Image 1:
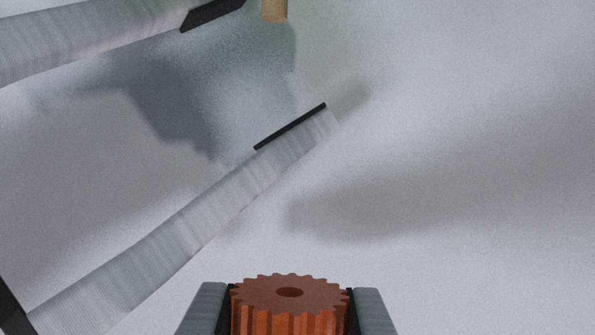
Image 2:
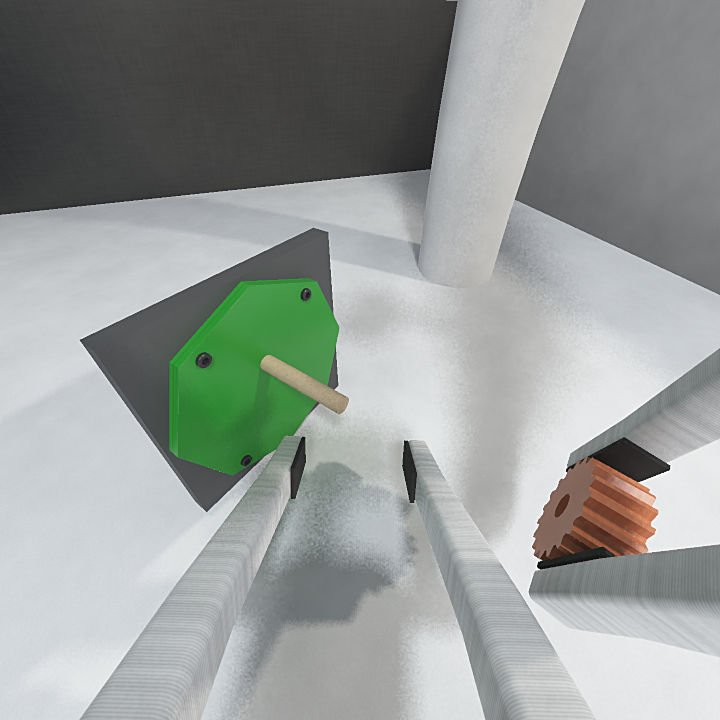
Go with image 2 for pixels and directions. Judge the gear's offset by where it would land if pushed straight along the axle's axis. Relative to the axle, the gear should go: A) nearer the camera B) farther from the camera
A
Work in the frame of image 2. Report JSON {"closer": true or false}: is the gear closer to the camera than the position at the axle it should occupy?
{"closer": false}
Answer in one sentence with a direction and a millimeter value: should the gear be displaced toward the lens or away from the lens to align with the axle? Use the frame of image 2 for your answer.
It should be displaced 4.6 mm toward the lens.
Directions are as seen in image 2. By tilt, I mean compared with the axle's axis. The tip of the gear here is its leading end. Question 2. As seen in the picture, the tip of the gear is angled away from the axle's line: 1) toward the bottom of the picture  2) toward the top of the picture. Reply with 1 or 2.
2
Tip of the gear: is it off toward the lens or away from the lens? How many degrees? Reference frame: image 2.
Toward the lens, 5°
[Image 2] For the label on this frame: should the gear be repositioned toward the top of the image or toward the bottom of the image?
Bottom
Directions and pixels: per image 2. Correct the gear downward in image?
Yes
